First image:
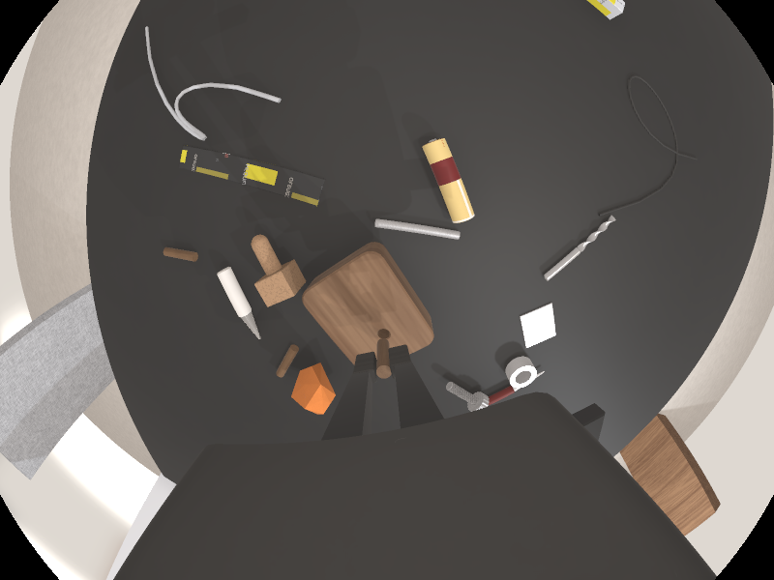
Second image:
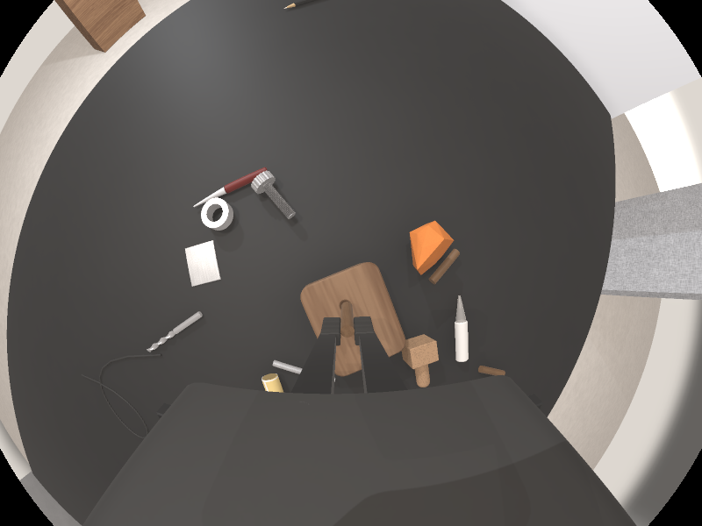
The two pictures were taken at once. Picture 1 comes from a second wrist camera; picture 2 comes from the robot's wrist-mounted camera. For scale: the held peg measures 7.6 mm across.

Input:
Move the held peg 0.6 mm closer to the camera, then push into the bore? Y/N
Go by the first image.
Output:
No. Swing the held peg's back end 3.0° left and 13.7° farther from the camera, pivoting on its leading end. Then make that move, and guide it straight in.
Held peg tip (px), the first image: (383,344)
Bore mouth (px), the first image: (383,334)
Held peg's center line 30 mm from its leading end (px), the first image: (383,365)
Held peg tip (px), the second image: (346,306)
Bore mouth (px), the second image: (345,305)
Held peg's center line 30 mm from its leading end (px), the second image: (347,325)
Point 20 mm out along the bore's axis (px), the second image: (349,310)
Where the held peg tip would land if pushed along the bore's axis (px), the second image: (345,304)
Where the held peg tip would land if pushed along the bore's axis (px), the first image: (384,335)
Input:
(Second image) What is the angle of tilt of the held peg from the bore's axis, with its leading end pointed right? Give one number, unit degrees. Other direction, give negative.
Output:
6.8
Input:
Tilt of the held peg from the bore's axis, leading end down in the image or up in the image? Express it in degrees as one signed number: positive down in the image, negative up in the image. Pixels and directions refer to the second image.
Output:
-12.3
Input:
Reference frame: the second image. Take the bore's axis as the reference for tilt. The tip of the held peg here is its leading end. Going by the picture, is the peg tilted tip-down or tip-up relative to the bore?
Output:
tip-up
